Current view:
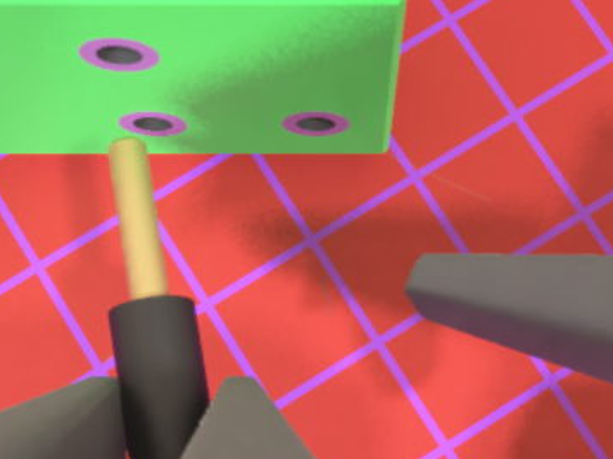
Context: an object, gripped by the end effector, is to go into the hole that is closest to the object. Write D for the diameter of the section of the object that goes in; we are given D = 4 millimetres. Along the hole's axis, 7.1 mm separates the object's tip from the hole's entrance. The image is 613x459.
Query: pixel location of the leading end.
[126, 142]

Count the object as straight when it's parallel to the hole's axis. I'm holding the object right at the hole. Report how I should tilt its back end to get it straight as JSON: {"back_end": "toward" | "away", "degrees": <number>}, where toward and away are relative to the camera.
{"back_end": "away", "degrees": 5}

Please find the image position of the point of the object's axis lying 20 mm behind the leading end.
[154, 327]

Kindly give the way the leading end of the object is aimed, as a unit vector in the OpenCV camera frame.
[-0.18, -0.96, 0.20]

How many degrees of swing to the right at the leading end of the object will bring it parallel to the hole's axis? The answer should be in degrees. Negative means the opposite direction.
+10

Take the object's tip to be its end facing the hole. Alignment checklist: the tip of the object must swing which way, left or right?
right

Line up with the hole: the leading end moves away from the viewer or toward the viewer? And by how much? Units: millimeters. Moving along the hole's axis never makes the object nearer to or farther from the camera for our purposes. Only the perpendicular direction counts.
5 mm toward

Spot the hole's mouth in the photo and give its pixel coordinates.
[119, 55]

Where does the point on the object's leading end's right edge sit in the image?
[139, 141]

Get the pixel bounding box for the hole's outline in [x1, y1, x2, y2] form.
[95, 45, 143, 64]

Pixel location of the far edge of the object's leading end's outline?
[126, 147]

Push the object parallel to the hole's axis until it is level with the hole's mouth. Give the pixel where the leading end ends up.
[128, 77]

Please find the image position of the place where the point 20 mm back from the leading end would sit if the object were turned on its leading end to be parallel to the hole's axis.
[119, 332]

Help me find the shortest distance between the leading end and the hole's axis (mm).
5
